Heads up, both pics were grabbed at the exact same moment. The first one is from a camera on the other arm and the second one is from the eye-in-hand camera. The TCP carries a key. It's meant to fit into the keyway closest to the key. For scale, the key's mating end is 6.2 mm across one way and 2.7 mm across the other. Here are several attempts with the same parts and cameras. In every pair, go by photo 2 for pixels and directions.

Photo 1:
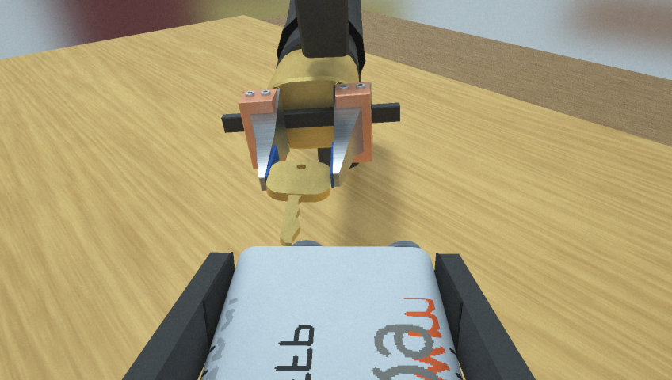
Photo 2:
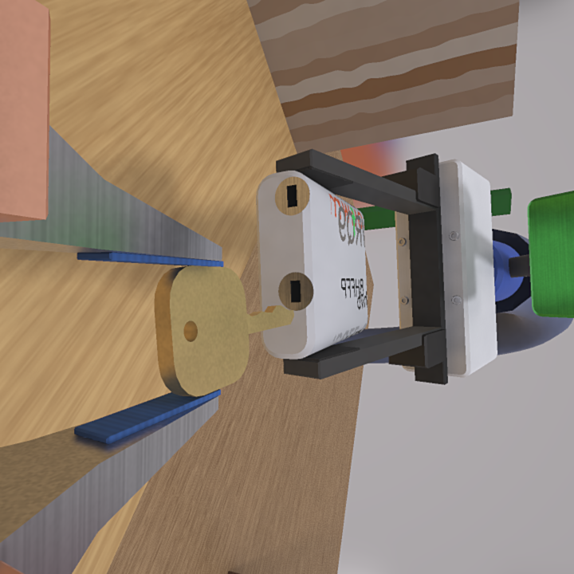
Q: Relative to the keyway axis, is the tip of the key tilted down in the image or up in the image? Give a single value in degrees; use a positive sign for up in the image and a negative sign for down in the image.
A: 0.0

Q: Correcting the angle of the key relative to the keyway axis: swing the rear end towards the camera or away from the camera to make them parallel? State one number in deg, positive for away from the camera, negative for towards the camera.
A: 0.0

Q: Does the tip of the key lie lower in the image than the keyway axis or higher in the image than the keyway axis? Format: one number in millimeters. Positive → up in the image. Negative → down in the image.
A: -7
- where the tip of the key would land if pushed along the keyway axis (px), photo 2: [295, 312]

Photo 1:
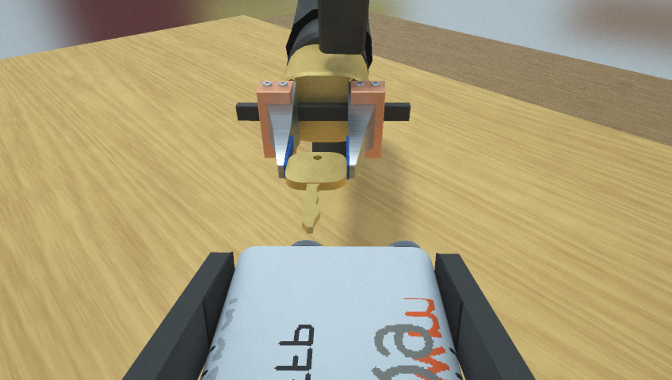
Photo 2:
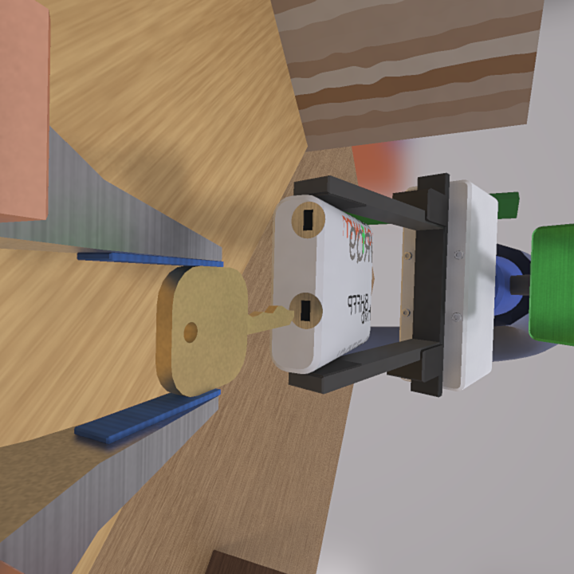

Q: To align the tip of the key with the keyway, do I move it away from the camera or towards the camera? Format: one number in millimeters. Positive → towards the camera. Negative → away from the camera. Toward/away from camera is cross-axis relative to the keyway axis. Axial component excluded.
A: 0

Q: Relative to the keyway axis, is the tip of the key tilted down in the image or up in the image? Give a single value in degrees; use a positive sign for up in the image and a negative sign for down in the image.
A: 0.0

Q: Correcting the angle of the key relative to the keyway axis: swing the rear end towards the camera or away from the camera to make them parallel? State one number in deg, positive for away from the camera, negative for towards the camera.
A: 0.0

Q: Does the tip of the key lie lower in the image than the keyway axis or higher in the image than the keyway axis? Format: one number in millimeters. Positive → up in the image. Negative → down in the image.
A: 0
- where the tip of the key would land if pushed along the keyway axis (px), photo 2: [305, 310]
